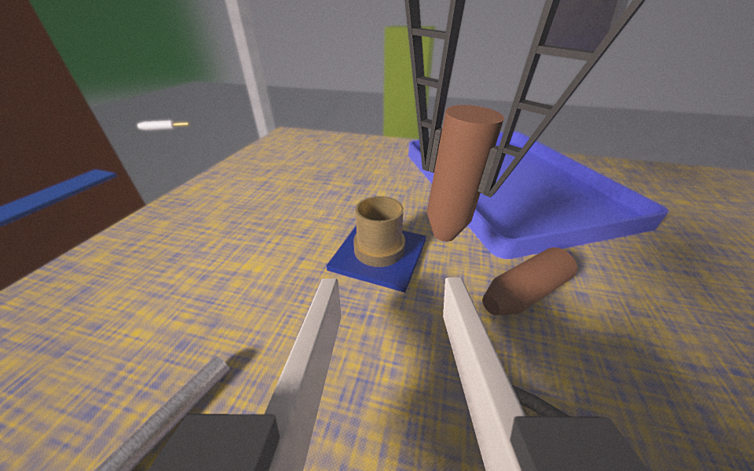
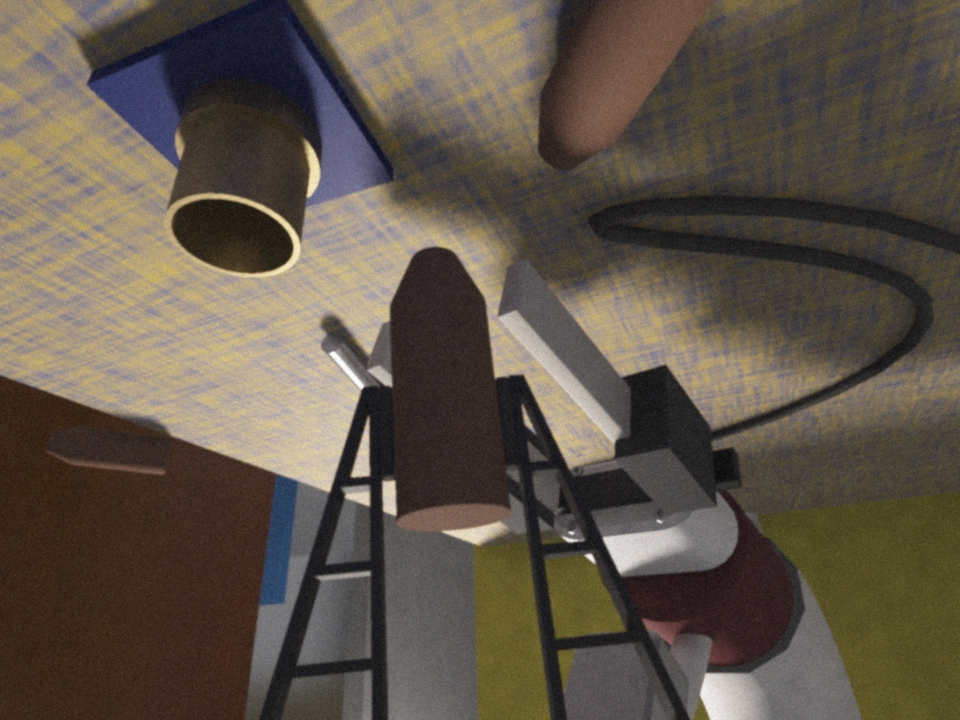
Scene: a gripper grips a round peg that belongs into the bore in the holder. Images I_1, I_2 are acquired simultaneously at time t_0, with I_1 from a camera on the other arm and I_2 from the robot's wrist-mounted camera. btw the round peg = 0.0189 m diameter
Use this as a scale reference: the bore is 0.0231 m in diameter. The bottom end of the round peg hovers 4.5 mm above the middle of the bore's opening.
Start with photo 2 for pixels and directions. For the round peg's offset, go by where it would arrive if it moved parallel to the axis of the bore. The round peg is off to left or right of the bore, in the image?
Right
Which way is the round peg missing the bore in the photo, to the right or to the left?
It's missing it to the right.
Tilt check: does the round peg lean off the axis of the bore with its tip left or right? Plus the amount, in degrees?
Left, 4 deg
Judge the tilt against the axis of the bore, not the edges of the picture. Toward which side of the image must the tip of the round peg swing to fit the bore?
Right
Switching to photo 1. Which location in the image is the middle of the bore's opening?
x=379, y=208
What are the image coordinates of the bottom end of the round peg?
x=444, y=234
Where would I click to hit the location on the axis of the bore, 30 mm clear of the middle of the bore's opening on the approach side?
x=379, y=154
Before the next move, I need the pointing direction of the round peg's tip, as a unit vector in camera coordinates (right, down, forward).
[-0.05, 0.77, 0.64]
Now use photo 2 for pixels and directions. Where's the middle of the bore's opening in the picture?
x=234, y=239
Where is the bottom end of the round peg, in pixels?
x=434, y=261
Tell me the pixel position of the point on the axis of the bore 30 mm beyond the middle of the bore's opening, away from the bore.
x=207, y=372
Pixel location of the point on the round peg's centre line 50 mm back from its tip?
x=453, y=506
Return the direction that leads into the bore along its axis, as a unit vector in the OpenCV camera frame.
[-0.03, -0.89, 0.45]
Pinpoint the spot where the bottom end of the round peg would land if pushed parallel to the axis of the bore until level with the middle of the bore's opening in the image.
x=434, y=244
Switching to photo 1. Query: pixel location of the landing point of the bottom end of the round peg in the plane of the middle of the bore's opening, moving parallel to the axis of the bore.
x=442, y=242
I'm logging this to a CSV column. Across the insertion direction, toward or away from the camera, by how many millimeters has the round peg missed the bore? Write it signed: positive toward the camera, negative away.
24.3
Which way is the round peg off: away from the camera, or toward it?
toward
